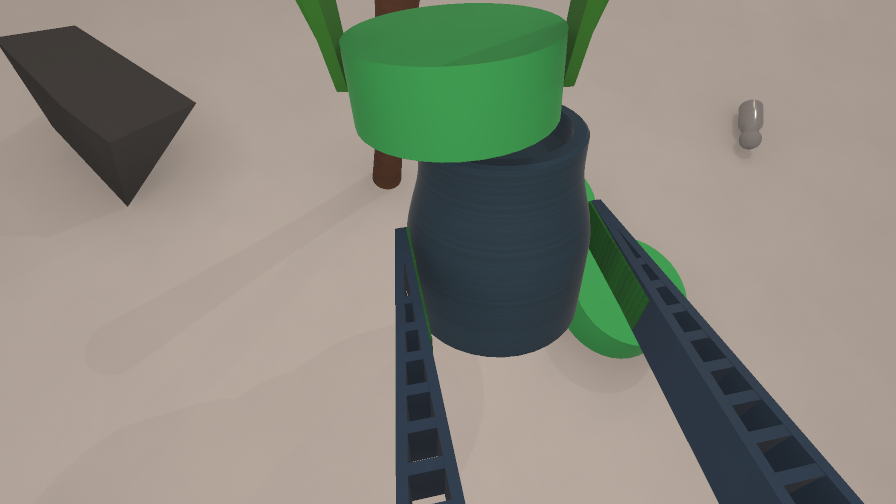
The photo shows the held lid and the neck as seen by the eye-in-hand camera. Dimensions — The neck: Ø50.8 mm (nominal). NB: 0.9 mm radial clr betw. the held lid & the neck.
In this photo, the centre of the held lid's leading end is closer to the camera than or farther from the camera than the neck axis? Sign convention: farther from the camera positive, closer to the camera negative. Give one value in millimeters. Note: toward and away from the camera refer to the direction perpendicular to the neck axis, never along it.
-10
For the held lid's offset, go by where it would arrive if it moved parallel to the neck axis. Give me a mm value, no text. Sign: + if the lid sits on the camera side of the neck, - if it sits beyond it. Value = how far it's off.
10
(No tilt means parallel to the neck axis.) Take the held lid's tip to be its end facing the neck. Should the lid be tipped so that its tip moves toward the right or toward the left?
Its tip should move toward the left.
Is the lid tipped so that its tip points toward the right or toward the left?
Its tip points toward the right.
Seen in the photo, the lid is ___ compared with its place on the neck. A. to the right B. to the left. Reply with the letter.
B
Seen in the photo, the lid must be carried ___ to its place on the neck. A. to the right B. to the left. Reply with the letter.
A
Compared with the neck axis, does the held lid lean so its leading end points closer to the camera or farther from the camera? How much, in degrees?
0°
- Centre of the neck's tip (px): (502, 124)
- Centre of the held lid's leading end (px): (456, 114)
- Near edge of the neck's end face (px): (504, 165)
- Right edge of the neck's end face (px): (585, 125)
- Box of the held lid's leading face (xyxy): [355, 78, 560, 163]
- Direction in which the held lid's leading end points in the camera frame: [0.06, 0.78, 0.63]
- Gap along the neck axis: 8 mm
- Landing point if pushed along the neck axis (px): (457, 139)
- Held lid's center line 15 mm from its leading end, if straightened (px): (456, 57)
